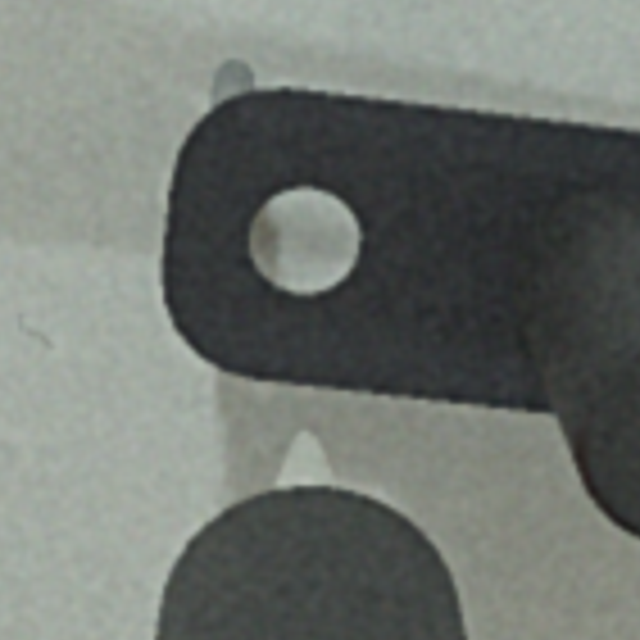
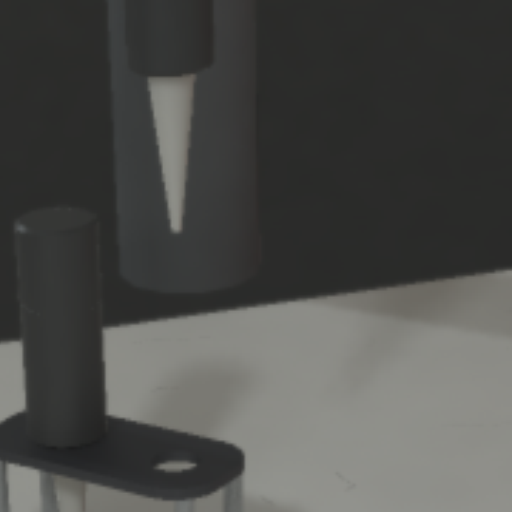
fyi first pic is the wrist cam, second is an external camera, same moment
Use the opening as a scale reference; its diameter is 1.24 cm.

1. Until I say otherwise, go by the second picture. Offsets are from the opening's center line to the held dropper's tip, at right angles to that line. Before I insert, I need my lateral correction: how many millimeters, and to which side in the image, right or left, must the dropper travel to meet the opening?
2.3 mm, left

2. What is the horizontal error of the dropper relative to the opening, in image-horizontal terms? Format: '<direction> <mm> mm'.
right 2.3 mm

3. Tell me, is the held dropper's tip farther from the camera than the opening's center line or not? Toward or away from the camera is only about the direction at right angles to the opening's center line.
yes

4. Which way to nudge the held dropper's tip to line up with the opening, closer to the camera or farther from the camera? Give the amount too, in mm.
3.6 mm closer
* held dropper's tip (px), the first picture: (305, 444)
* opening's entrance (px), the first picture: (304, 244)
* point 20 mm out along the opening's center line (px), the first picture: (306, 287)
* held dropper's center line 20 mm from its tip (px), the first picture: (307, 523)
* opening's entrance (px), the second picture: (175, 460)
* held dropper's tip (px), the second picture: (176, 230)
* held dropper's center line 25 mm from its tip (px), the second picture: (173, 129)
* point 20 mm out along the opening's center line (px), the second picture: (172, 386)
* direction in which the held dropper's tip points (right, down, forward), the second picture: [0.08, 0.90, 0.43]
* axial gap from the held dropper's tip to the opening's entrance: 59.1 mm
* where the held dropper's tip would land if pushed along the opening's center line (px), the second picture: (184, 454)
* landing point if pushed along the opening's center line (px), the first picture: (301, 282)

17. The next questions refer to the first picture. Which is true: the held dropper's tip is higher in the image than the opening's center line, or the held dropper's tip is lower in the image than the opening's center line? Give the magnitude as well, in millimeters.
4.3 mm lower

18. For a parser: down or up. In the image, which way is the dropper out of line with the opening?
down
